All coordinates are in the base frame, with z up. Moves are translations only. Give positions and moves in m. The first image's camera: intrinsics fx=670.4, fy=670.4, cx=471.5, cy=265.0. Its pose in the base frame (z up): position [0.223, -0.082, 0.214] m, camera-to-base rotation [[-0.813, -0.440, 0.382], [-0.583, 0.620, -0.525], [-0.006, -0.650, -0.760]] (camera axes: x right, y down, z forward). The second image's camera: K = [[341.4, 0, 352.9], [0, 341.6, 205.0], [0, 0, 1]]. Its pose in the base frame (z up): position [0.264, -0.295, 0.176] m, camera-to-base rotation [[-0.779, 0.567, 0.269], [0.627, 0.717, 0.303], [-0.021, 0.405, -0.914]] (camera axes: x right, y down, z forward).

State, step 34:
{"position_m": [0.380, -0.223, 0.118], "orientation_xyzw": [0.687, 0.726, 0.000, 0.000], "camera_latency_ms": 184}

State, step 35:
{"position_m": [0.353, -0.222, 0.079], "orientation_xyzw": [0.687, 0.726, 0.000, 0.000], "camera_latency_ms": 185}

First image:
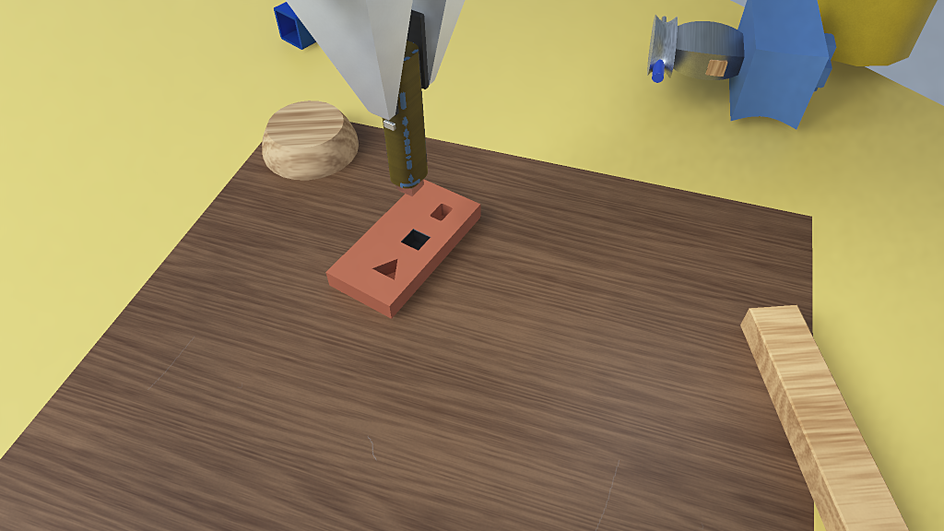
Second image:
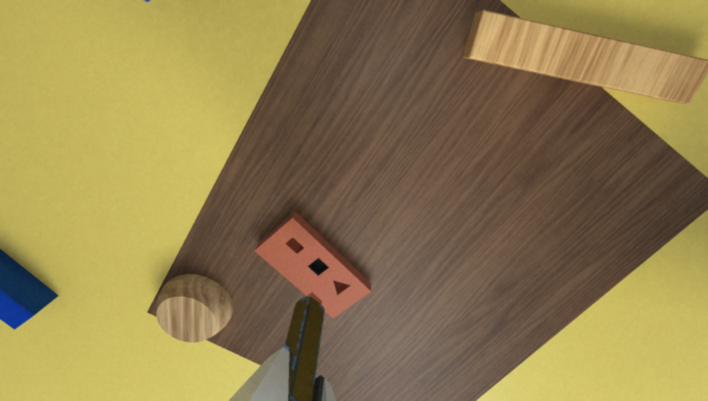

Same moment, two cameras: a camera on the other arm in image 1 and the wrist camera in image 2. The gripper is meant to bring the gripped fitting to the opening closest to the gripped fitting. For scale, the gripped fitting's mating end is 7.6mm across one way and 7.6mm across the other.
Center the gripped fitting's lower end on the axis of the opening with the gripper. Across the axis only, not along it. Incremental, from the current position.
[0.000, 0.000, 0.000]

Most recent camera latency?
185 ms

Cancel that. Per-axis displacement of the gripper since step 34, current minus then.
[-0.027, 0.001, -0.039]
